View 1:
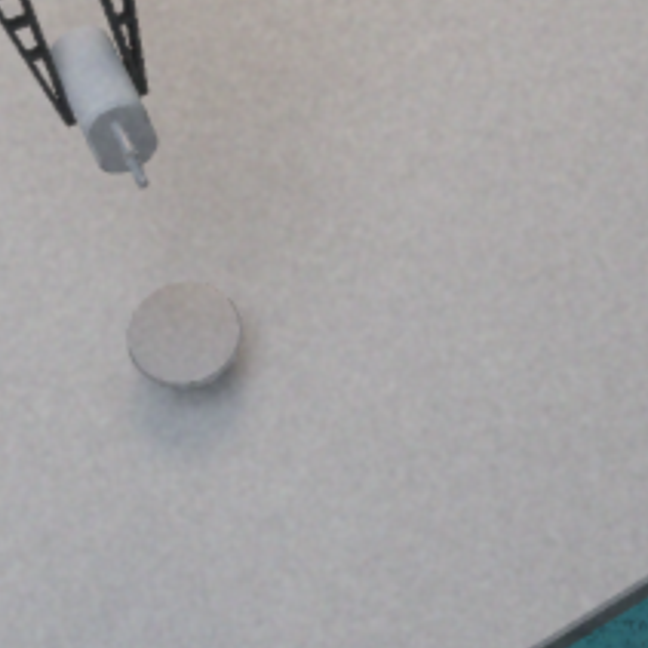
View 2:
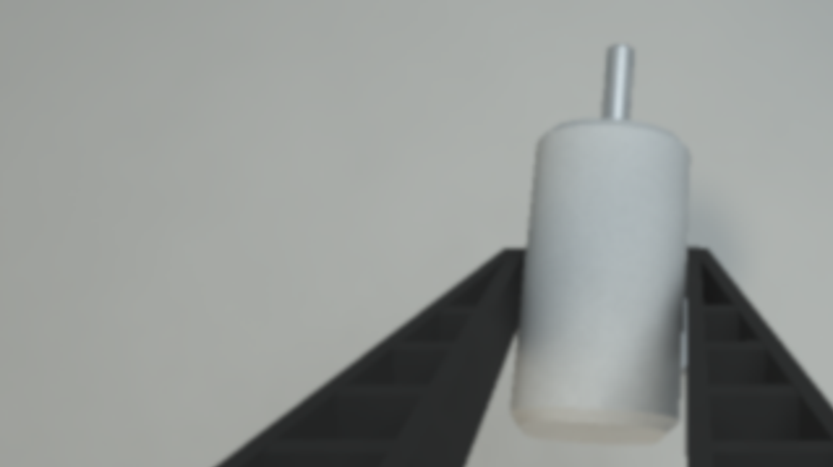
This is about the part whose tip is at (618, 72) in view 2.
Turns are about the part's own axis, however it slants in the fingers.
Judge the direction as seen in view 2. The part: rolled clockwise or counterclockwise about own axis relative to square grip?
clockwise
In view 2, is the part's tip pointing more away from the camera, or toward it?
away
